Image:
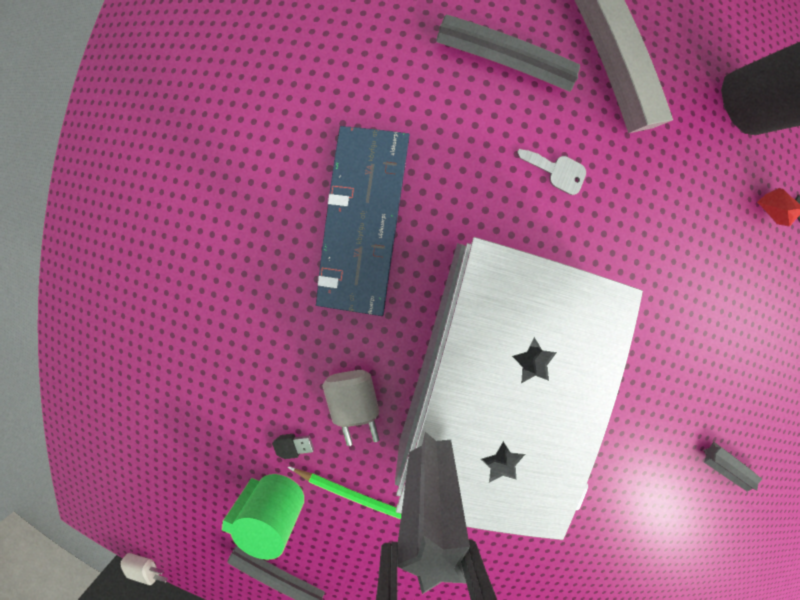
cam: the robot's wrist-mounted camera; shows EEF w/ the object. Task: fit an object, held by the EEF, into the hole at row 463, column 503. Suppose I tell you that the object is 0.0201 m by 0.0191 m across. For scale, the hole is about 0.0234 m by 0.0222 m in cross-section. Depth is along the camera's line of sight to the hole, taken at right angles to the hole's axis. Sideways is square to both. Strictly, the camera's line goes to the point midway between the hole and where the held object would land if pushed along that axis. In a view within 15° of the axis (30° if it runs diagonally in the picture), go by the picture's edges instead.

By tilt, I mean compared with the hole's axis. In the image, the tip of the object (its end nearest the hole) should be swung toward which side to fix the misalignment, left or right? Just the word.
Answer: left
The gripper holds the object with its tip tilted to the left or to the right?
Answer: The tip is tilted to the right.
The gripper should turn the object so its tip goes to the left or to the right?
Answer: So the tip goes to the left.
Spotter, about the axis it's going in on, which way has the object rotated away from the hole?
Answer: Counterclockwise
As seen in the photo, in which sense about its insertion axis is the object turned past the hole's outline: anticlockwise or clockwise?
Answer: anticlockwise
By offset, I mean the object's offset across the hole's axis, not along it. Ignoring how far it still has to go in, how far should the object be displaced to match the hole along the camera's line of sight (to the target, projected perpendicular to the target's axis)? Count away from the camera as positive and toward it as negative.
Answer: +24.0 mm
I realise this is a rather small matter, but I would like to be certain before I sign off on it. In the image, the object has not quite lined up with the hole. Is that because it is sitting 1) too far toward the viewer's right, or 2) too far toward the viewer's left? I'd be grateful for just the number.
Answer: 2
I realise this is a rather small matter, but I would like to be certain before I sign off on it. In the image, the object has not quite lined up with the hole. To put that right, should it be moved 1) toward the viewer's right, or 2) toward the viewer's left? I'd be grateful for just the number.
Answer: 1
